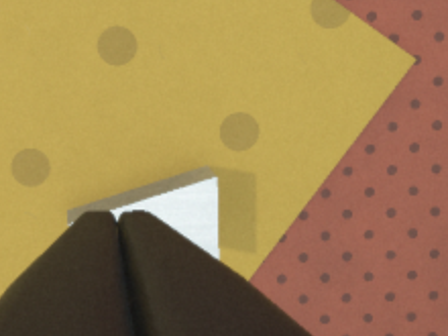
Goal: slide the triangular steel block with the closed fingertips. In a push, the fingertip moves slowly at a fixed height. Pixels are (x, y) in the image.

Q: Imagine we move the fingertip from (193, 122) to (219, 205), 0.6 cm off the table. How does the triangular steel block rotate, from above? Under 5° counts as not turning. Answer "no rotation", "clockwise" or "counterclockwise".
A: clockwise

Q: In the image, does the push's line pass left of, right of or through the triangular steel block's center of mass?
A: Right of it

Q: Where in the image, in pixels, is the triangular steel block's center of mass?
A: (164, 213)

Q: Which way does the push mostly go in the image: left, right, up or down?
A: down
